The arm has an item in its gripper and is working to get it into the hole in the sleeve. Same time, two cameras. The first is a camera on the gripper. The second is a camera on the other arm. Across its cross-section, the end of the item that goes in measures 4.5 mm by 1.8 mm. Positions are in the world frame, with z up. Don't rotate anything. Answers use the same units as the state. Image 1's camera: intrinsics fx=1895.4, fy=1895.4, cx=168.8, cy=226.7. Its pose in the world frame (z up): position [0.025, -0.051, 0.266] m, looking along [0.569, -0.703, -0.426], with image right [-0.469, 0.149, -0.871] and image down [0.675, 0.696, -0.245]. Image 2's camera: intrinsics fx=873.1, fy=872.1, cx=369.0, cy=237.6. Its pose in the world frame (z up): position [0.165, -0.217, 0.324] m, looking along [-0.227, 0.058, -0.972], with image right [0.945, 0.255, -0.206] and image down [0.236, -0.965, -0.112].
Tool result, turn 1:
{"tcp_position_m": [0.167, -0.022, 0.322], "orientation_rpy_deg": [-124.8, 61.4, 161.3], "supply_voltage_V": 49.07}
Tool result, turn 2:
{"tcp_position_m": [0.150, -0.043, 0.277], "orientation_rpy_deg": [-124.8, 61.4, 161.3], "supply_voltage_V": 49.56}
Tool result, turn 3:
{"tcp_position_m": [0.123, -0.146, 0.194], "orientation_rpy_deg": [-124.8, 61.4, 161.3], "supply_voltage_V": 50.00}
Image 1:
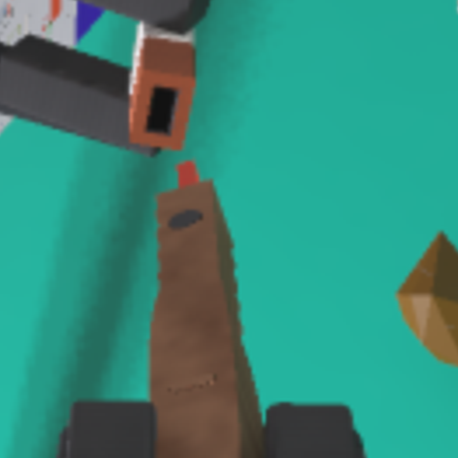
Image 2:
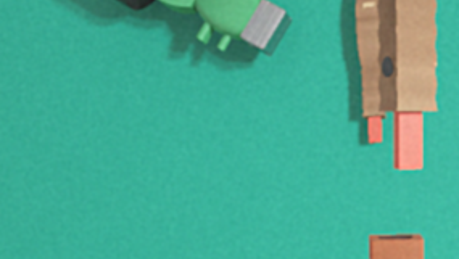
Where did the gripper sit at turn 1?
[0.167, -0.022, 0.322]
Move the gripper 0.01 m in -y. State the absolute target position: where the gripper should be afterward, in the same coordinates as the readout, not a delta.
[0.123, -0.156, 0.194]
